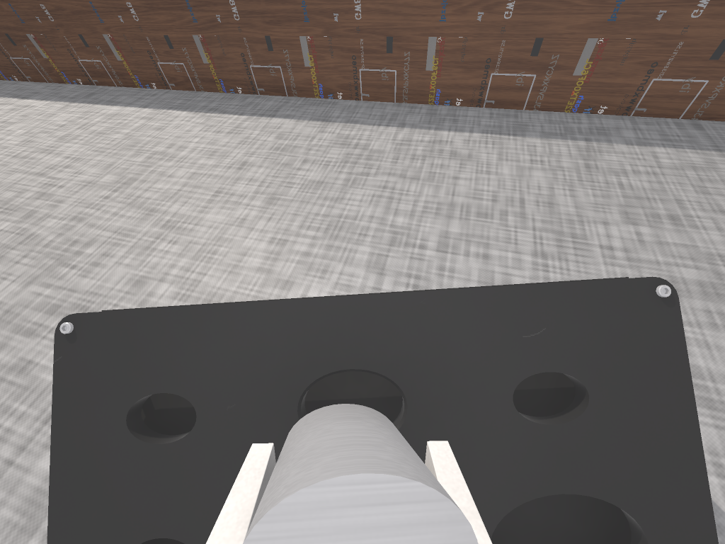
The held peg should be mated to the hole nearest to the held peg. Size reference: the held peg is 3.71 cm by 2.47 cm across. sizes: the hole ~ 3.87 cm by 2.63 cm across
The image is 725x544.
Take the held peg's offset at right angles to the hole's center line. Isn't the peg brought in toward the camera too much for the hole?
No
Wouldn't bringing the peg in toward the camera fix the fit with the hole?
Yes
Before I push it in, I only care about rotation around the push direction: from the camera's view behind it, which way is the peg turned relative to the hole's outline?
Clockwise
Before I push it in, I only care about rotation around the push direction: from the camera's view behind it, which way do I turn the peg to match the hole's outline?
Counterclockwise
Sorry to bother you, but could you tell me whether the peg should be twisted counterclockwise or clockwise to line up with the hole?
Counterclockwise
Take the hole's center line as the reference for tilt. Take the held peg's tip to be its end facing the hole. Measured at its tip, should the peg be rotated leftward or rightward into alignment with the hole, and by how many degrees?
Rightward, 7°
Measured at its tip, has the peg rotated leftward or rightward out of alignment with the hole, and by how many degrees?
Leftward, 7°
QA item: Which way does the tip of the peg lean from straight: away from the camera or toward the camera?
The tip leans 9° away from the camera.
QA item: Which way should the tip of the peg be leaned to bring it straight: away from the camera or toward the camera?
The tip should be leaned 9° toward the camera.
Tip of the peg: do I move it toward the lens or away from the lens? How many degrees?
Toward the lens, 9°
